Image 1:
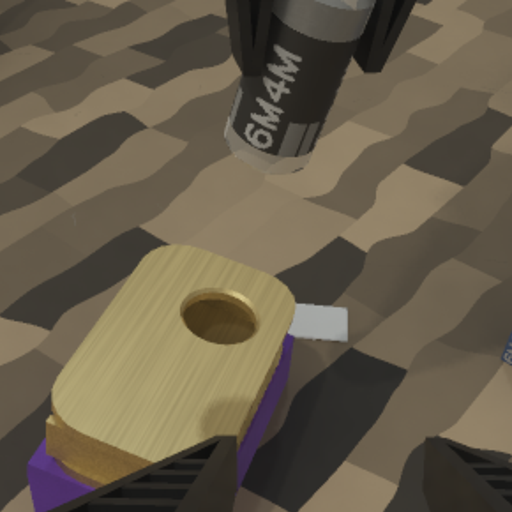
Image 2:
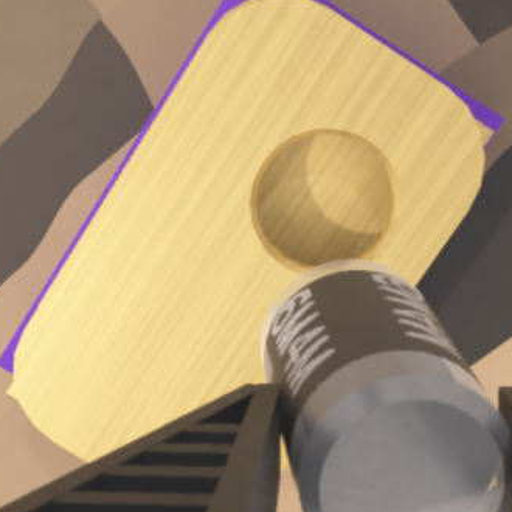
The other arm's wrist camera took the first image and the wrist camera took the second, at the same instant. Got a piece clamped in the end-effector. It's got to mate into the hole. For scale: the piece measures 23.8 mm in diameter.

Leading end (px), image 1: (265, 150)
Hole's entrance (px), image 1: (220, 315)
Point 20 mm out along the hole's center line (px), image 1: (231, 269)
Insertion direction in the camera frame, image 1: [-0.16, 0.63, 0.76]
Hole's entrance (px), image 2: (325, 204)
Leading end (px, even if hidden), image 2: (345, 338)
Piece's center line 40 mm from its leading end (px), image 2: (398, 456)
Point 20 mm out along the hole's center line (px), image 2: (332, 224)
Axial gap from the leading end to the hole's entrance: 67.1 mm
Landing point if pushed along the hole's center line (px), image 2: (320, 241)
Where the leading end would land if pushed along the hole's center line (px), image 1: (222, 330)
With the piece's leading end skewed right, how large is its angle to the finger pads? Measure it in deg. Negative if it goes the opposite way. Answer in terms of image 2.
-8
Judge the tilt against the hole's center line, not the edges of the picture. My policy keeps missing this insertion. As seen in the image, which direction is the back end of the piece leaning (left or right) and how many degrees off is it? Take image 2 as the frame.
Right, 5 degrees
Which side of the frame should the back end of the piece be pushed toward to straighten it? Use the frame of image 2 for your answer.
Left
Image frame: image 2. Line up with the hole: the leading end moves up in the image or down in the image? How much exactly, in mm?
Up, 7.0 mm
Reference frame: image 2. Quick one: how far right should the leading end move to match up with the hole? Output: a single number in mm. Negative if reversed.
+0.8
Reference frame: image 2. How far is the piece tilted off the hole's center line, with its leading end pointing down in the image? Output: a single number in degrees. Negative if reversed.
-4
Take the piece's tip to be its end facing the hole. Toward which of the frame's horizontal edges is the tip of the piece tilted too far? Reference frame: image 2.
Toward the top edge
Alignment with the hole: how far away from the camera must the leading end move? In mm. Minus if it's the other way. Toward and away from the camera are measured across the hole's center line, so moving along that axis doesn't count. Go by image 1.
+6.8
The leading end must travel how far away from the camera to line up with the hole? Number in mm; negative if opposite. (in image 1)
+6.8
